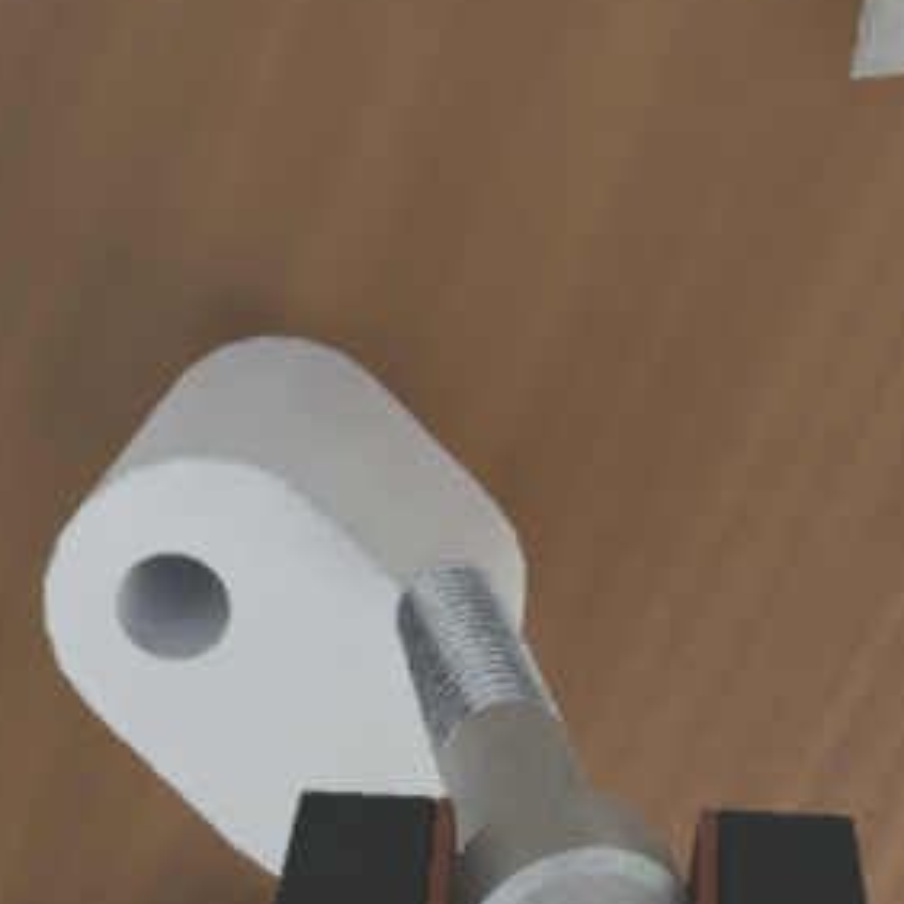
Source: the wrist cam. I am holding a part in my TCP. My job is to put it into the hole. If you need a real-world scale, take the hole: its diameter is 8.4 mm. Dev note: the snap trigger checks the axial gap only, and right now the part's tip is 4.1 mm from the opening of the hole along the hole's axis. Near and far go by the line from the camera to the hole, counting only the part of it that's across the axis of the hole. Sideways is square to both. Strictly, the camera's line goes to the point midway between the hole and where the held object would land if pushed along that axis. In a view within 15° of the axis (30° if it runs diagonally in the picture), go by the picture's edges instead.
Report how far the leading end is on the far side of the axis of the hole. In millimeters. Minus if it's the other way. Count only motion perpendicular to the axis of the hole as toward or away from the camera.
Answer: -9.1

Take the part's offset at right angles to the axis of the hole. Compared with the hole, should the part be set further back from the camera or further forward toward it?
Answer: Further back

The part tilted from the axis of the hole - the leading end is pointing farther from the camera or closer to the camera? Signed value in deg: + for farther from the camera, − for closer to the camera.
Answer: 5.7

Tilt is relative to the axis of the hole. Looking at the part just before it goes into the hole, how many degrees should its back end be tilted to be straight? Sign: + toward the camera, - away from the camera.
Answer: -5.7°

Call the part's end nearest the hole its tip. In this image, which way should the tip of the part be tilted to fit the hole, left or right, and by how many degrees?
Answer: Right, 12.9 degrees

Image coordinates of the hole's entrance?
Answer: (172, 607)

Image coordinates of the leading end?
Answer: (450, 611)

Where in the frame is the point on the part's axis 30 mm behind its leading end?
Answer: (536, 846)

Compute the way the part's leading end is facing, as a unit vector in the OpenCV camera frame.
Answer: [-0.22, -0.19, 0.96]

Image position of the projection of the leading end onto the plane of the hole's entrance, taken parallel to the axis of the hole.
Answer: (455, 586)

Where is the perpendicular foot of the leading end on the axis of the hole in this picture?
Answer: (158, 632)
